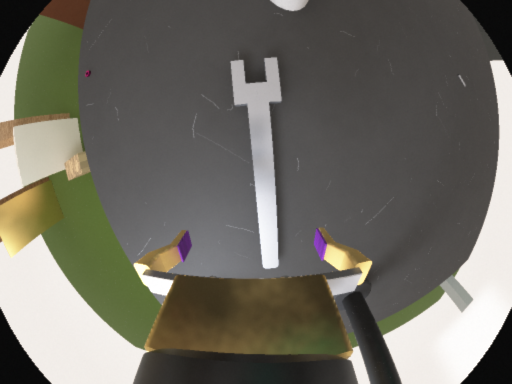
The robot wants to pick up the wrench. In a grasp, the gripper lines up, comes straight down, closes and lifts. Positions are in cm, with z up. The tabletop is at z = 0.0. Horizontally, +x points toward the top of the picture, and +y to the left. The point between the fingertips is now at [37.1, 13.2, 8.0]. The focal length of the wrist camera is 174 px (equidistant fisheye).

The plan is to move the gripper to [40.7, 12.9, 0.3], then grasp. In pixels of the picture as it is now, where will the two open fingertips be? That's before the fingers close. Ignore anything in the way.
[212, 170] and [300, 168]

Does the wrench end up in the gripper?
Yes

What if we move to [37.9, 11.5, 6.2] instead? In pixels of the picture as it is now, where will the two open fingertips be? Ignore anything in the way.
[214, 218] and [328, 215]

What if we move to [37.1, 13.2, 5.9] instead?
[197, 224] and [308, 222]

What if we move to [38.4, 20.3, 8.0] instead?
[120, 218] and [221, 222]

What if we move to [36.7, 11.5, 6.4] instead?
[216, 231] and [327, 228]

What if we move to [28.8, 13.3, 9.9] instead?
[203, 314] and [302, 313]

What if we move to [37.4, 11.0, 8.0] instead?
[217, 236] and [340, 231]

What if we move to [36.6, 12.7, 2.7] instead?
[212, 214] and [304, 211]

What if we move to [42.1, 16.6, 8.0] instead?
[141, 178] and [273, 171]
